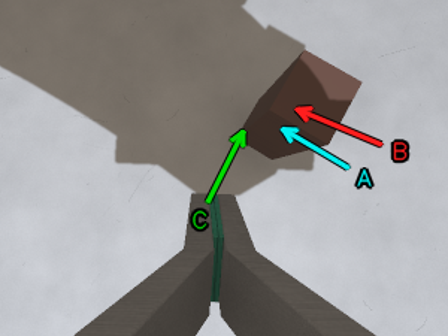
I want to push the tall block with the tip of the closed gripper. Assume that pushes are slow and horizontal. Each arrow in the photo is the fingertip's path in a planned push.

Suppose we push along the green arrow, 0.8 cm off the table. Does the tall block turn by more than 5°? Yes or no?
Yes
